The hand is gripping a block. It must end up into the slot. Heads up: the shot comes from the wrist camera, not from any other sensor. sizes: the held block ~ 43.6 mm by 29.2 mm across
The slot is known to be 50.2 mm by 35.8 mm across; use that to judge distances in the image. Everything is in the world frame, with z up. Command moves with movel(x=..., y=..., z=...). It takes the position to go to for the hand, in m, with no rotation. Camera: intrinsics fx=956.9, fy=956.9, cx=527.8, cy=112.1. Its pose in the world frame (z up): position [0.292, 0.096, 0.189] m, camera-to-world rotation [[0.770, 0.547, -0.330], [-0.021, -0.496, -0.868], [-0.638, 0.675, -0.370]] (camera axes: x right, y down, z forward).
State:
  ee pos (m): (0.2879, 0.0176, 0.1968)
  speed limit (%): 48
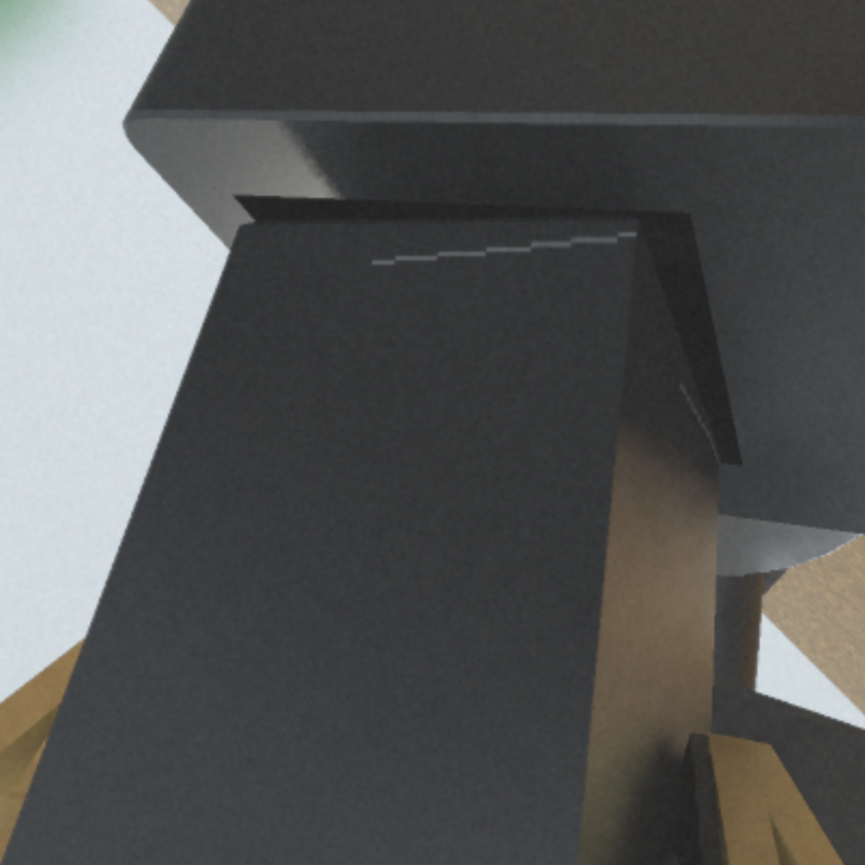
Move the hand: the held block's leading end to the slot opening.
movel(x=0.2874, y=0.0107, z=0.1952)
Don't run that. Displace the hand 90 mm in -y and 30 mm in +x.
movel(x=0.3179, y=-0.0724, z=0.1968)
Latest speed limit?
48%
